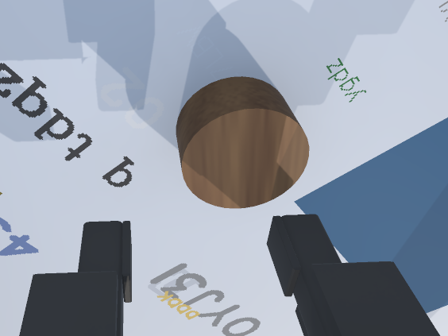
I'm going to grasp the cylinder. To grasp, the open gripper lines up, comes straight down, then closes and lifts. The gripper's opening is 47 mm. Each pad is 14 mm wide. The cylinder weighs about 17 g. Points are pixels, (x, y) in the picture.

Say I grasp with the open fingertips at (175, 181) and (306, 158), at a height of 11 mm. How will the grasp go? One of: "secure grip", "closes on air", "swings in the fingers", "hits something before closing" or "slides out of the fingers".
secure grip
